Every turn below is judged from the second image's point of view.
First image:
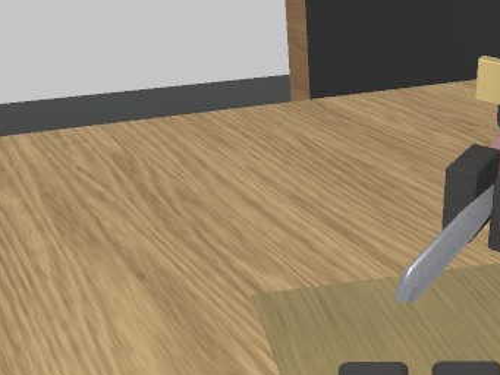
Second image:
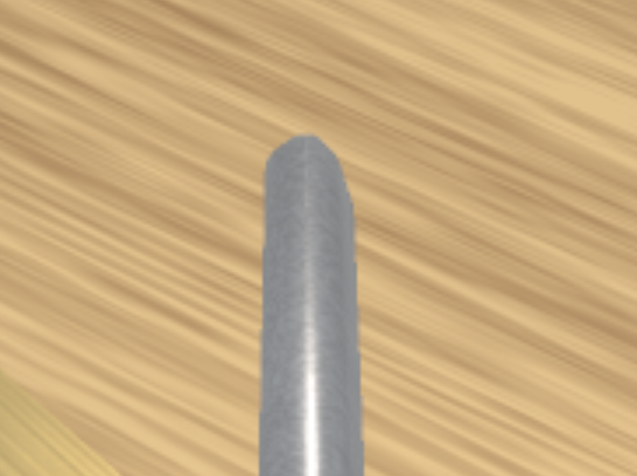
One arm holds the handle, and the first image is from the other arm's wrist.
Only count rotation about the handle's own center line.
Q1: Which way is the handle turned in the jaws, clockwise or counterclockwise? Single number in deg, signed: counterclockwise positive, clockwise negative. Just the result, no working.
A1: 15.4
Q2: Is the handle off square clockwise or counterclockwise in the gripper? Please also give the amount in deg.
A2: 15.4 degrees counterclockwise
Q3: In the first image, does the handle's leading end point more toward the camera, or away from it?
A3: Toward
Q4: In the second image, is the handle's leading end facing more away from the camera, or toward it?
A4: Away
